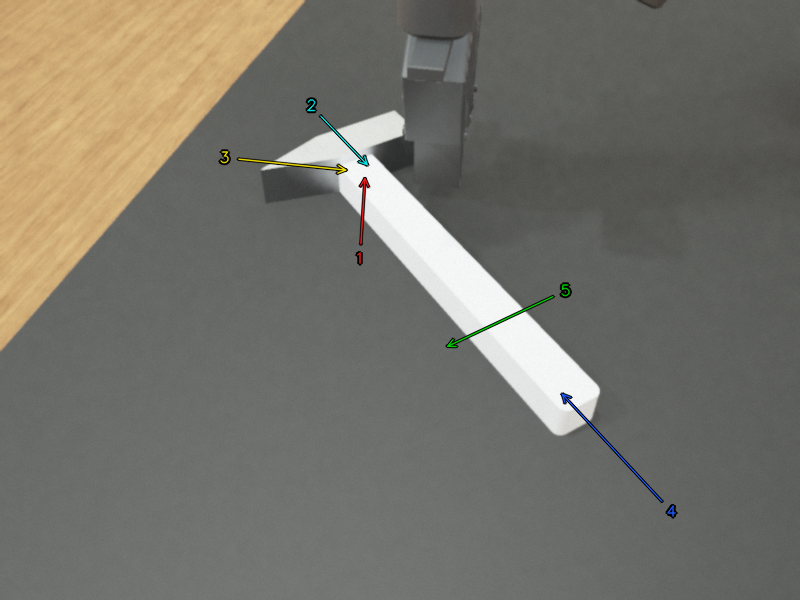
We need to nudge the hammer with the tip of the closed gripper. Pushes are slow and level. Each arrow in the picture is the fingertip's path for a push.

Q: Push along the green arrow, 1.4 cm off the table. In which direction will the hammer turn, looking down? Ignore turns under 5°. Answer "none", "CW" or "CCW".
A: CW
